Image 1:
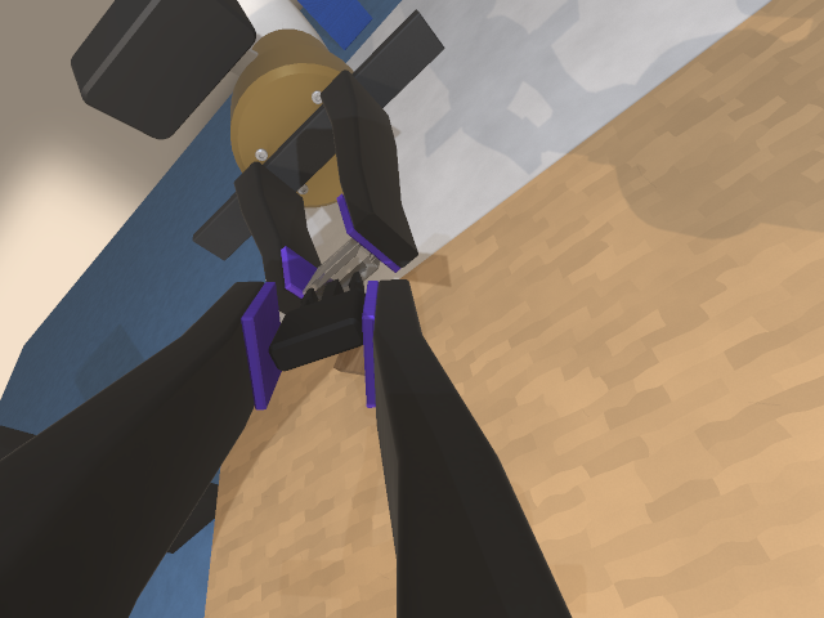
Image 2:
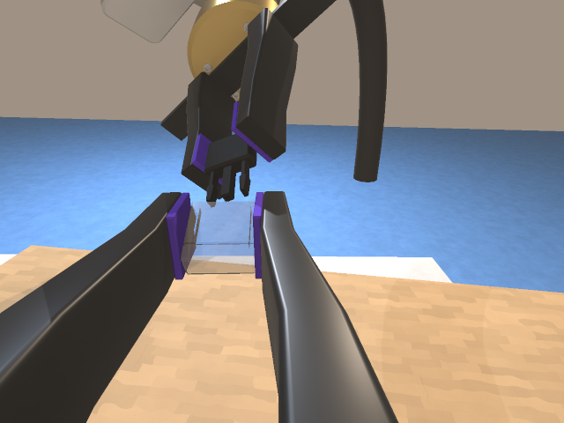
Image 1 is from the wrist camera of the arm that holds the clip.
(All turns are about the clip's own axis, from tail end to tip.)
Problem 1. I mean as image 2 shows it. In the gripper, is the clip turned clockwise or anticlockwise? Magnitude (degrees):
19.5° clockwise

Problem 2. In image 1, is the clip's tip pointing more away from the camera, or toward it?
away

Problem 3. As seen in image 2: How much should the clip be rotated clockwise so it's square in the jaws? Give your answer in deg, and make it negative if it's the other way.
-19.5

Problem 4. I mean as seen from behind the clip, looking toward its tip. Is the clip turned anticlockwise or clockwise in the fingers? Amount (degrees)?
19.5° anticlockwise

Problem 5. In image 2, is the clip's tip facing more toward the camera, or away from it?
toward
